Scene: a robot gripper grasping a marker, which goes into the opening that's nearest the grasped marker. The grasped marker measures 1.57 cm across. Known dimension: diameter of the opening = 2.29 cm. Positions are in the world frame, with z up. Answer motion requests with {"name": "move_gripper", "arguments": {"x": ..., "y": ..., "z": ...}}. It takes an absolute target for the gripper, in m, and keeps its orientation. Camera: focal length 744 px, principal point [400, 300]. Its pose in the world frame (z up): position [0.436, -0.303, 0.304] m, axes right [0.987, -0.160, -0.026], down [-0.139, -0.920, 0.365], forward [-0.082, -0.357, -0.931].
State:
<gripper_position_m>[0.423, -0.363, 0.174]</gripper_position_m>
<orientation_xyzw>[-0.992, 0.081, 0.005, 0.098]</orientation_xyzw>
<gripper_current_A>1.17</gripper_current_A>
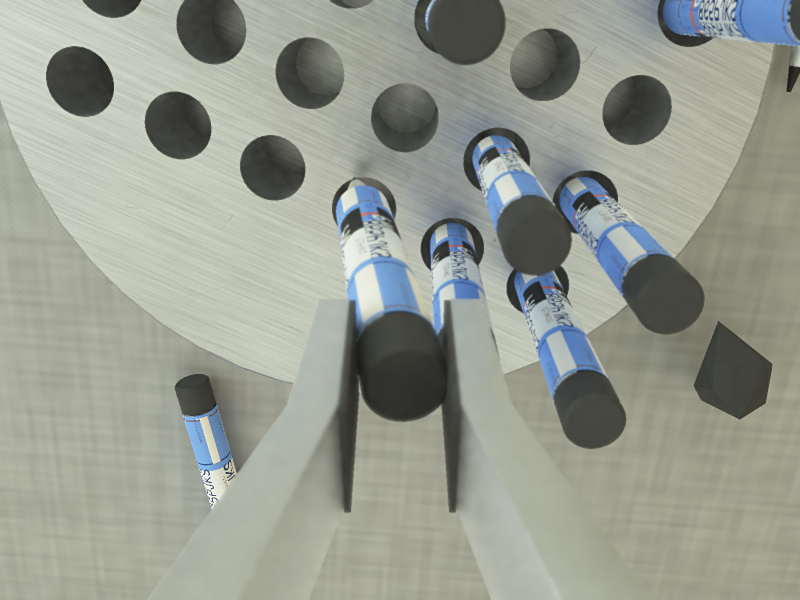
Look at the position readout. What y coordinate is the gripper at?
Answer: -0.363 m
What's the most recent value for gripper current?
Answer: 1.17 A
